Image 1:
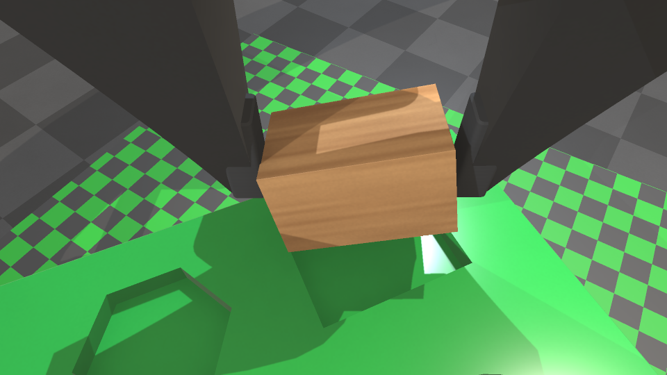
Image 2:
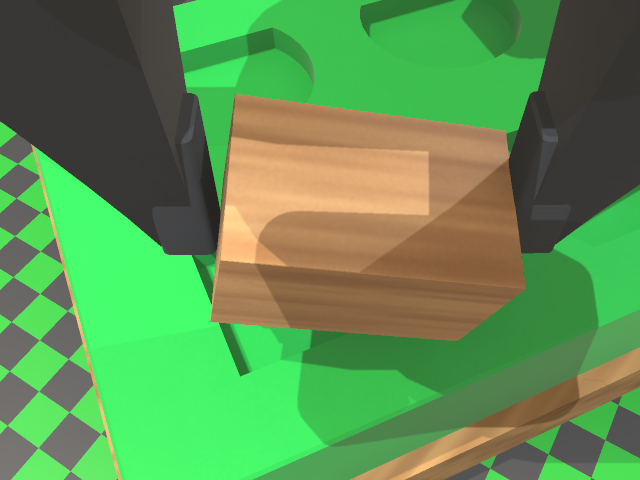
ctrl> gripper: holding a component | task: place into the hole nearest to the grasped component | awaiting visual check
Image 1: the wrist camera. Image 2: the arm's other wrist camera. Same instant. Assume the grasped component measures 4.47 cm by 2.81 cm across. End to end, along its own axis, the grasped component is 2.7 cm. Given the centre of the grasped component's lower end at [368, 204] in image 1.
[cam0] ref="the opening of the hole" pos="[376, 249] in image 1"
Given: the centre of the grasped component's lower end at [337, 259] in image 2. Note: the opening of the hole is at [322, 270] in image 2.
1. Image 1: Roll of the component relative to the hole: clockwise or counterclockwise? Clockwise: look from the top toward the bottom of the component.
Clockwise

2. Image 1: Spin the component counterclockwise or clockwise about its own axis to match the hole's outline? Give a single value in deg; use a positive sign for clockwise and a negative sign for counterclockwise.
-24

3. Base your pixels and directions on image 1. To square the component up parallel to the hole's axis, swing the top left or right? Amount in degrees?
Right, 13 degrees

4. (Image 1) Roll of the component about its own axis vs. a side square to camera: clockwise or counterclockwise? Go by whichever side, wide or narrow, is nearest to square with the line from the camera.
Clockwise

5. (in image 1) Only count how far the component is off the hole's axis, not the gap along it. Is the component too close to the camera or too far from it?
Too far

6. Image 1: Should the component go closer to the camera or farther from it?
Closer

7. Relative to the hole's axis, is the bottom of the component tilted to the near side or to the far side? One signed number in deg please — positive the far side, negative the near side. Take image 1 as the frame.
-9

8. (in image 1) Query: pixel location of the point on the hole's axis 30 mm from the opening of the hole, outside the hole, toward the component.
[384, 190]

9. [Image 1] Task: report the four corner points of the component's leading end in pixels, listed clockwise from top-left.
[296, 182], [439, 161], [457, 231], [288, 252]

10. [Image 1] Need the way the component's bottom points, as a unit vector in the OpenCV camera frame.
[0.21, 0.72, 0.67]

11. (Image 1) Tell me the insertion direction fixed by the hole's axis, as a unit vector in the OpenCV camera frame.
[0.01, 0.60, 0.80]

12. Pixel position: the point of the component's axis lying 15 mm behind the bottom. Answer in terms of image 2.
[357, 223]

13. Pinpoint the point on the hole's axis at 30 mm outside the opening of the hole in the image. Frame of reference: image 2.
[322, 174]

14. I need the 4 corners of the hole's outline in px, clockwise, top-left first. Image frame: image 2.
[190, 252], [390, 183], [460, 288], [240, 376]

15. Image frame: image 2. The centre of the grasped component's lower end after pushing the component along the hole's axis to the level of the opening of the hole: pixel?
[336, 298]

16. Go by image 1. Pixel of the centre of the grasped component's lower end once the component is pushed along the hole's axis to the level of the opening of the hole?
[365, 229]
